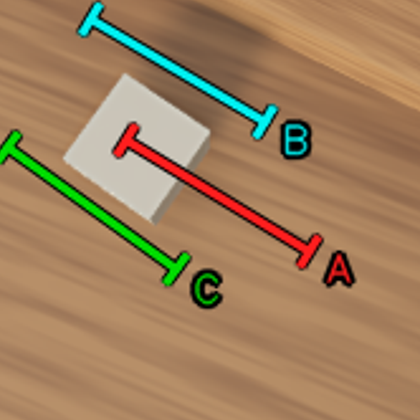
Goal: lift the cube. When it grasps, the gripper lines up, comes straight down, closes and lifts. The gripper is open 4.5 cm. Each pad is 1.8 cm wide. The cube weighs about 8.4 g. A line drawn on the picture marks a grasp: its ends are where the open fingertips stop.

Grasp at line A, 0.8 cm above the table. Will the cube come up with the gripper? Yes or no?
No
